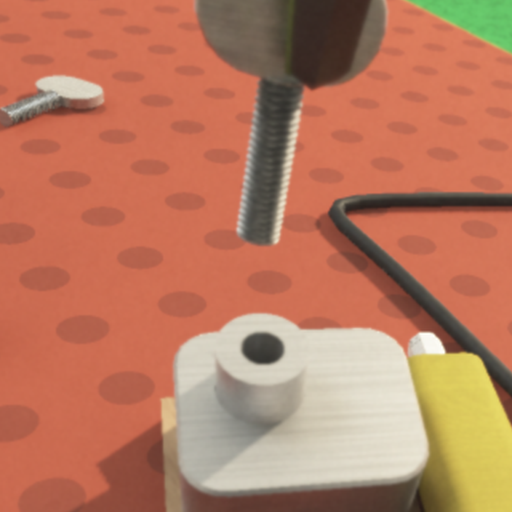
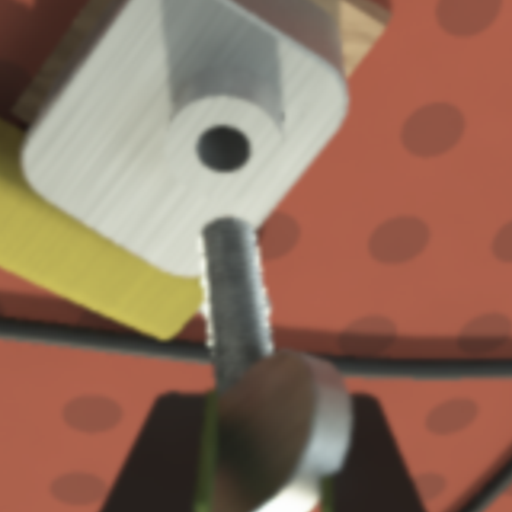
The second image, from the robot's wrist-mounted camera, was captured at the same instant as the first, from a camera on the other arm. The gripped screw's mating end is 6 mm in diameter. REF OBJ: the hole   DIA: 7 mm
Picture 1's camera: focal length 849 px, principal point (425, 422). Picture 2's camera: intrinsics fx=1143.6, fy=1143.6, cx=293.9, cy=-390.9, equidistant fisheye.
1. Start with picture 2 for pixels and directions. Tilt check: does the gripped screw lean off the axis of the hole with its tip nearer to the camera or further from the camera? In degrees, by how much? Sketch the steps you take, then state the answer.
If it were straight, the gripped screw would be seen about 31° from end-on
It's seen about 44° from end-on
Its back end leans 44 - 31 = 13° further from the camera, so its tip points nearer to the camera
Answer: Nearer, 13°
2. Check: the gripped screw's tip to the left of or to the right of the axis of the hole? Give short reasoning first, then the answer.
Tip at (227, 234), hole at (223, 149)
Gap along the axis ≈ 22.7 mm
Pushed straight in, it lands at (236, 144)
Its miss has a component of 12.5 px to the right
Scale that way ≈ 8.03 px/mm
Offset = 12.5 / 8.03 = 1.6 mm
Answer: Right
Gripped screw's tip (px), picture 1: (257, 236)
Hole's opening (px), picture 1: (262, 348)
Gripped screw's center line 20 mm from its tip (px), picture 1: (279, 93)
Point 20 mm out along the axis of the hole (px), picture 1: (268, 255)
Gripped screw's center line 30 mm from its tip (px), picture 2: (255, 455)
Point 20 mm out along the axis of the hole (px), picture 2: (213, 227)
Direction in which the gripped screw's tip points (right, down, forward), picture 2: [-0.13, -0.22, 0.97]
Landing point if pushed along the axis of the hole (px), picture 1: (252, 343)
